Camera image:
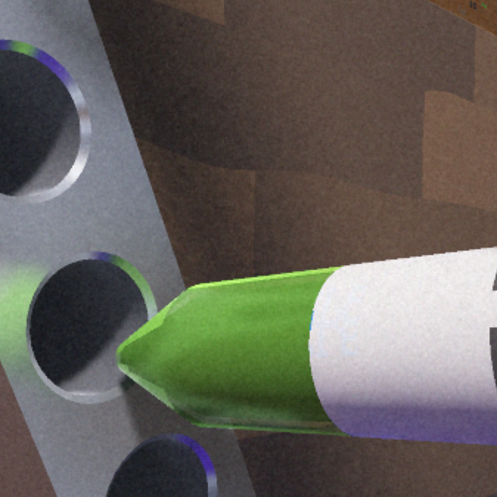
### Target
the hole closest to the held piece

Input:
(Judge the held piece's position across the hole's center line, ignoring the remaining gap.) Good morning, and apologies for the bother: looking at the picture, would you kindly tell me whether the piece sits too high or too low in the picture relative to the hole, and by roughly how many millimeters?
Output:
Too low, by 5.9 mm

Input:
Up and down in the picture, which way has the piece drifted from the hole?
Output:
Down

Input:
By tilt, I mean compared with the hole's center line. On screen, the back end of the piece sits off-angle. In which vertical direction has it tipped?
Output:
Up

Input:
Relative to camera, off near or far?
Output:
Far

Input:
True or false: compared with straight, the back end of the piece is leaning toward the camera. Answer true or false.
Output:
false

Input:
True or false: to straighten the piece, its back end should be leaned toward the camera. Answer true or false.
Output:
true
